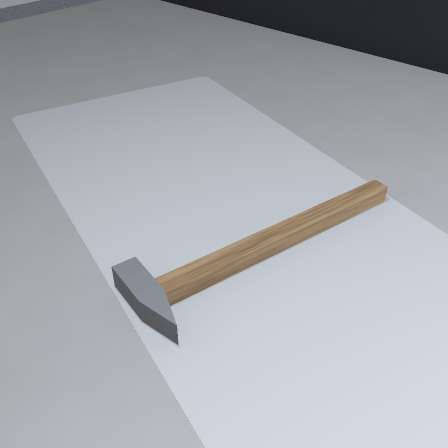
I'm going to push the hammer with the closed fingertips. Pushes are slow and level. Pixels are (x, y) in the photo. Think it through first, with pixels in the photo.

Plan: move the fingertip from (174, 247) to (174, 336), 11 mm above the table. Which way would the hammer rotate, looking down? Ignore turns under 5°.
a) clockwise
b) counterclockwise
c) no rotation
Center of mass: (171, 283)
Looking along the push, its line passes 3 mm left of the center of mass.
The fingertip meets that side 31° from head-on, so it slides along it, and the force ends up left of the center of mass.
That turns it clockwise.
Answer: a
